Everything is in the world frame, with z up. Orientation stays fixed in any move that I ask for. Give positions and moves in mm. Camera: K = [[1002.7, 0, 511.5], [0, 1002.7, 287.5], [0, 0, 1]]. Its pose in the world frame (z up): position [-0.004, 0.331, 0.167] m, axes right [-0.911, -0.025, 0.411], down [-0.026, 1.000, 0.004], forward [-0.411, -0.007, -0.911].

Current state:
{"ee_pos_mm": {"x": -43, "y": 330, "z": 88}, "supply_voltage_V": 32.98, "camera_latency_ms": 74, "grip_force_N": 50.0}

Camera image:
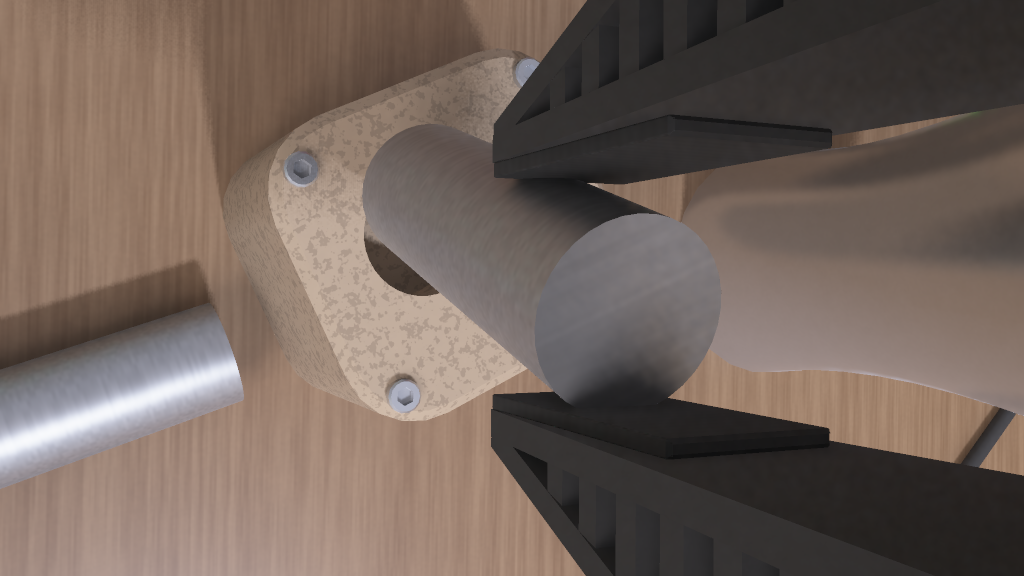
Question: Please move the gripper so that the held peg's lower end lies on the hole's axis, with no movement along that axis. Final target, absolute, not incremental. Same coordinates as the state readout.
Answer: {"x": -48, "y": 334, "z": 88}
